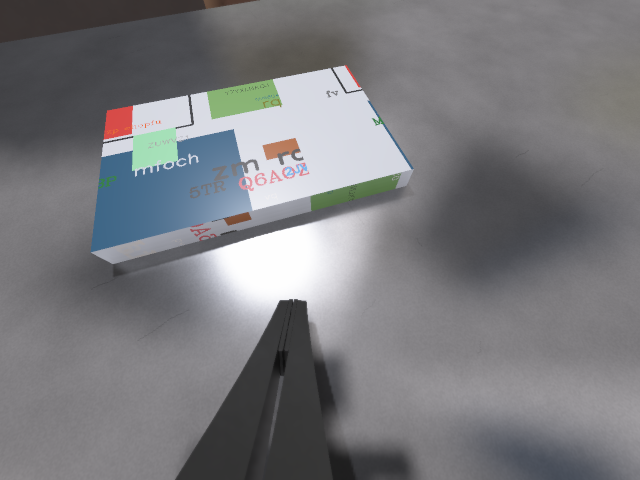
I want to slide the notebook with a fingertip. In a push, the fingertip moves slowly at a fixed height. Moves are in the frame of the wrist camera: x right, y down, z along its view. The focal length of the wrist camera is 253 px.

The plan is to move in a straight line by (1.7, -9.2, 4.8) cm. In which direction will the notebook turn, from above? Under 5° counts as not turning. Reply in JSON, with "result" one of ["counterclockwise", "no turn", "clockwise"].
{"result": "counterclockwise"}

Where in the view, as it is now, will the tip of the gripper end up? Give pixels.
(335, 114)

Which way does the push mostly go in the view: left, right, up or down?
up

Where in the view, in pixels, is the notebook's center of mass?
(250, 146)

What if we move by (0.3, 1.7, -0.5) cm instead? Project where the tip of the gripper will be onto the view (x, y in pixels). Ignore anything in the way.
(302, 366)
